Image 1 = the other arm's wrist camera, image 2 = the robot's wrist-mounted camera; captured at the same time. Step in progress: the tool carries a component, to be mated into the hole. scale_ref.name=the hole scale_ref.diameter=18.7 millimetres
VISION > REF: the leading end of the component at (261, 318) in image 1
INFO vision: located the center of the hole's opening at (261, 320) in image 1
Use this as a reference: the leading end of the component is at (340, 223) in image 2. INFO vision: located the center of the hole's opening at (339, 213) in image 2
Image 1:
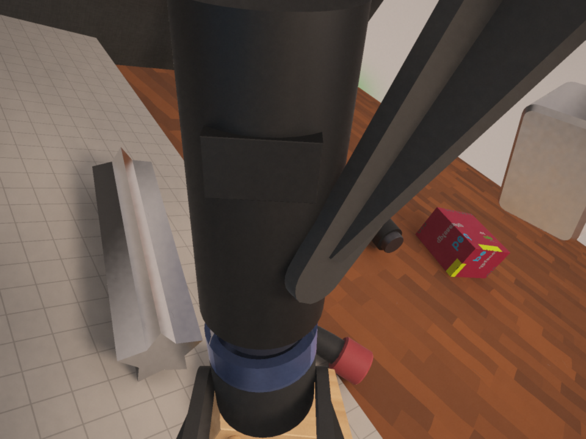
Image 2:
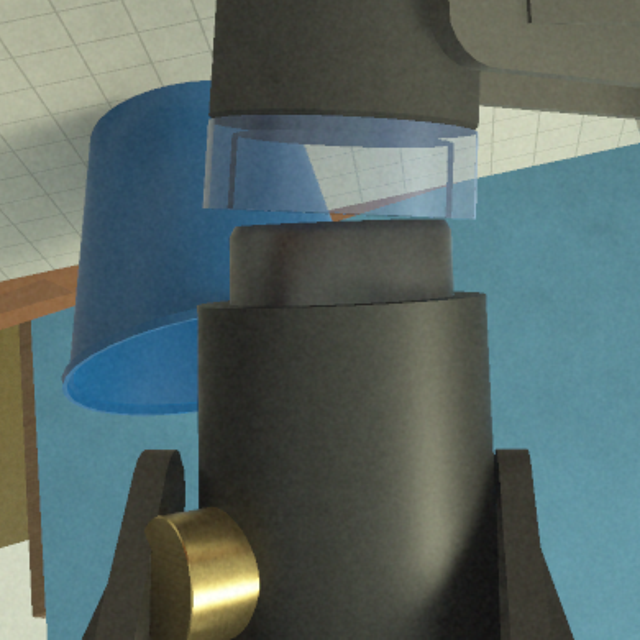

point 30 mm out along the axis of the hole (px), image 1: (253, 194)
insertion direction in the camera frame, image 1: [0.00, 0.82, 0.57]
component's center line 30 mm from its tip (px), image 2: (350, 604)
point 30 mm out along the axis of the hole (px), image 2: (321, 591)
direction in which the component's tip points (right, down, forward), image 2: [-0.04, -0.99, 0.17]
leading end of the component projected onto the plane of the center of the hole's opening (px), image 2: (341, 213)
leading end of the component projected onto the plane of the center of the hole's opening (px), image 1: (261, 320)
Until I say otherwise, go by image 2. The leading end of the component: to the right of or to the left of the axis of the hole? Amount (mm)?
right, 0.1 mm
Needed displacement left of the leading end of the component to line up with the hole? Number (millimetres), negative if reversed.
0.1
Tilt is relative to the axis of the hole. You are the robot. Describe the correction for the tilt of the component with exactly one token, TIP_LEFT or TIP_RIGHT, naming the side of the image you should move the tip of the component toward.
TIP_RIGHT
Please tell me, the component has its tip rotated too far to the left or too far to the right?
Too far to the left.
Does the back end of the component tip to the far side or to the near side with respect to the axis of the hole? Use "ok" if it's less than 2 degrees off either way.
ok
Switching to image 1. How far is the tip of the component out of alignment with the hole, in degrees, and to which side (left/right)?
3 degrees, left
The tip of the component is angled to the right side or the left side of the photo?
It is angled to the left side.
